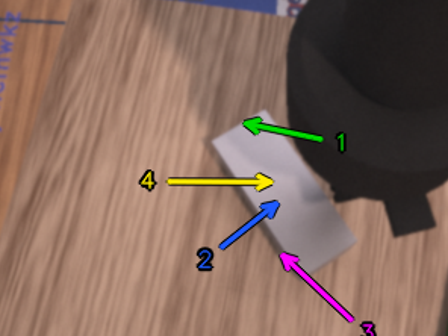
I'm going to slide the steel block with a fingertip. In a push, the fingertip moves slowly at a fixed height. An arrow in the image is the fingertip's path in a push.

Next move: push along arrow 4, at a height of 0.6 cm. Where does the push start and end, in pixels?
From [169, 181] to [270, 182]

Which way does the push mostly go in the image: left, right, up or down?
right

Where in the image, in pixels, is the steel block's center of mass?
[283, 197]

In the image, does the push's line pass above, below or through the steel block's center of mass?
Above it

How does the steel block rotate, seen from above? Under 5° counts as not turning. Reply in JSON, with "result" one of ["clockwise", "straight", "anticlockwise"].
{"result": "clockwise"}
